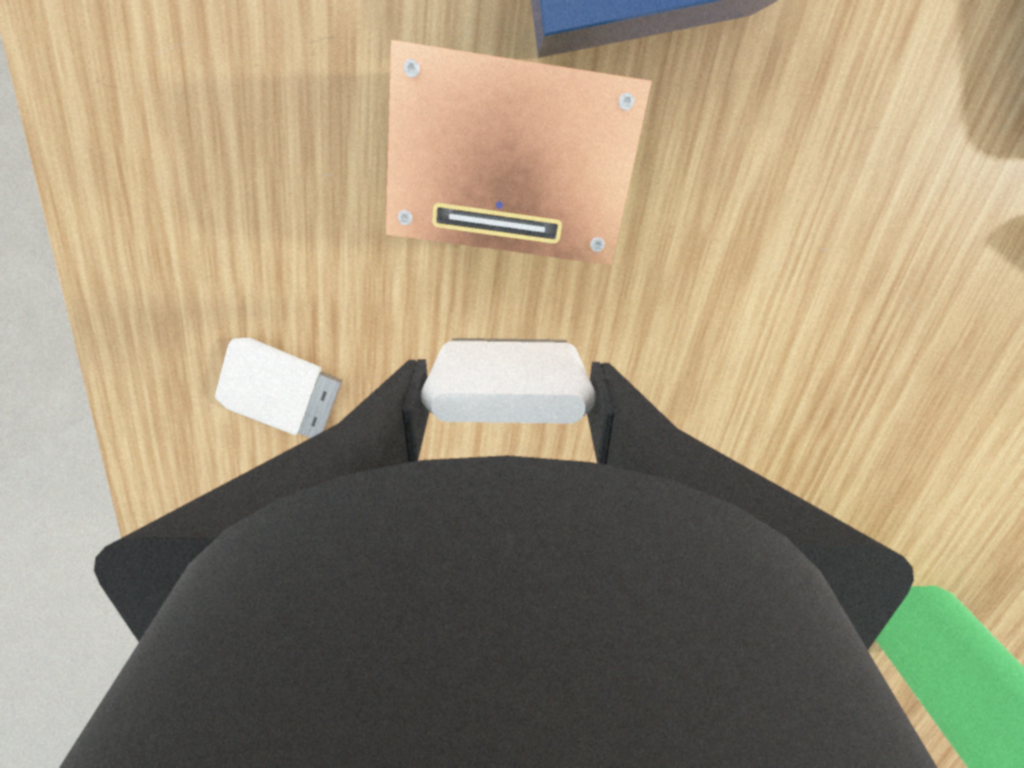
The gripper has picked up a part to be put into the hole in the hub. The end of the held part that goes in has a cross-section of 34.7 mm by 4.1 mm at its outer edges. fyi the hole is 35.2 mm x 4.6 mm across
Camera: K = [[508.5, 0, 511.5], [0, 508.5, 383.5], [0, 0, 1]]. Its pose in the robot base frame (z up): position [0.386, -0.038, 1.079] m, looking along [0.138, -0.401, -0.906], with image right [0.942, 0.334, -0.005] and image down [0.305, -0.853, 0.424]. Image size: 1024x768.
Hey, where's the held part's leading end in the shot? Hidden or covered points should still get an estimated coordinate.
[509, 345]
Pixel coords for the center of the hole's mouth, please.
[497, 223]
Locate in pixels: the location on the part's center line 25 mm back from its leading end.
[508, 370]
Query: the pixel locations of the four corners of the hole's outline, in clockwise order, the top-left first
[436, 206], [558, 223], [555, 240], [435, 223]
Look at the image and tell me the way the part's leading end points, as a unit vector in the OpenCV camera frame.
[0.00, -0.34, 0.94]
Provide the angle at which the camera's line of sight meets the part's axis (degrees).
15
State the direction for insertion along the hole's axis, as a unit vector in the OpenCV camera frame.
[0.00, -0.42, 0.91]
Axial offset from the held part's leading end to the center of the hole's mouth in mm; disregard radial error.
Unclear when looking along the axis: probably 0 to 12 mm. A look from the side would help.
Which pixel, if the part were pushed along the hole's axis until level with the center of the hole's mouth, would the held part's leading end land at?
[509, 336]
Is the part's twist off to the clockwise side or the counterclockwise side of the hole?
counterclockwise
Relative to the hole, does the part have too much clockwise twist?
No.
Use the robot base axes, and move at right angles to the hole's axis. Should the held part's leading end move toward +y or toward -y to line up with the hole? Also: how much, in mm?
31 mm +y
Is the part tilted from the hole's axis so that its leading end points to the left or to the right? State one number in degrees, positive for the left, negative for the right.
0
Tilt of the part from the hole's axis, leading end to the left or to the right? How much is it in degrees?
0°
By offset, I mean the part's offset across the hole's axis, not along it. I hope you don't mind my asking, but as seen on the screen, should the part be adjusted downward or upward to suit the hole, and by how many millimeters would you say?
Upward, 34 mm
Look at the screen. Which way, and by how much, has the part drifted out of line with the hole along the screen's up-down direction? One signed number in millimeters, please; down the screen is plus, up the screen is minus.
+34 mm
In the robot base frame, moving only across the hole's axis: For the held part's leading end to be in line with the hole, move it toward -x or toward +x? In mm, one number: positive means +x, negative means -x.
-15
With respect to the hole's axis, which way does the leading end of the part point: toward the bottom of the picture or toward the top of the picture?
down
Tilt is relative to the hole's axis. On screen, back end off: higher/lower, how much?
Higher, 5°
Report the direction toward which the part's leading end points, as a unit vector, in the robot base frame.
[0.03, -0.09, -1.00]
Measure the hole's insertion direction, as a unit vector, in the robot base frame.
[0.00, 0.00, -1.00]
